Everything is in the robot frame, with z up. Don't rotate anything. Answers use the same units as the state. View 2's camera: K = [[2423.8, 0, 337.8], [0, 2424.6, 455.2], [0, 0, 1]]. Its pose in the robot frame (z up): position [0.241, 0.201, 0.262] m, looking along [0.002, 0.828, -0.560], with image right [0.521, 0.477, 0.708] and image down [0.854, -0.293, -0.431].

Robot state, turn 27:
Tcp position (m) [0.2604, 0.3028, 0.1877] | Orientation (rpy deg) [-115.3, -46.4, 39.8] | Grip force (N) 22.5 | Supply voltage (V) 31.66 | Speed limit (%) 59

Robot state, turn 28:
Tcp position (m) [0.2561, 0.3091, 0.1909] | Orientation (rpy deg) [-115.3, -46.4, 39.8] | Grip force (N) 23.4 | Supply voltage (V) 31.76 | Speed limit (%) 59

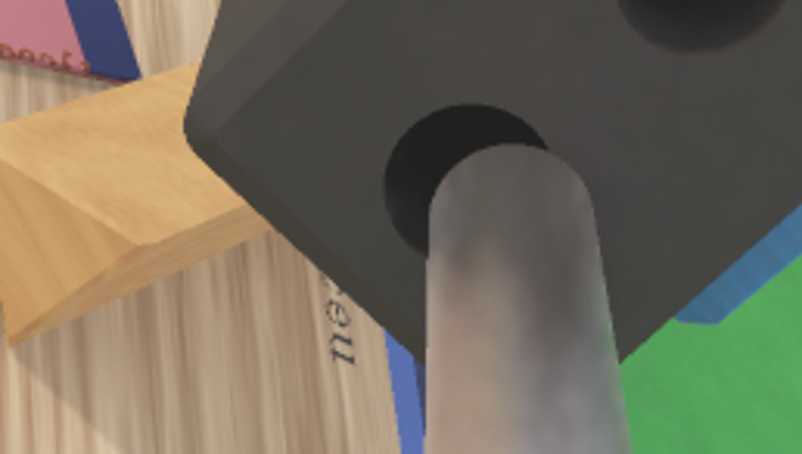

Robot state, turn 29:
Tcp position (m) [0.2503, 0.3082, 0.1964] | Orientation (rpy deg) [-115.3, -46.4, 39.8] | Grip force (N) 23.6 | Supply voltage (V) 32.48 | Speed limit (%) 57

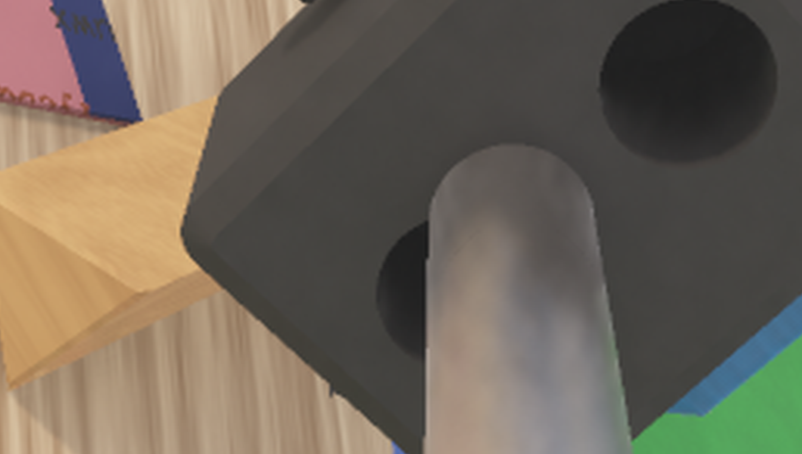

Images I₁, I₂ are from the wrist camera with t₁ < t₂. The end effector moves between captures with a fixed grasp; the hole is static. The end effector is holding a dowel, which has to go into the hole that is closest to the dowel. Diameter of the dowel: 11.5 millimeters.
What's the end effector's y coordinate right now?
0.3082
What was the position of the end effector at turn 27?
[0.2604, 0.3028, 0.1877]
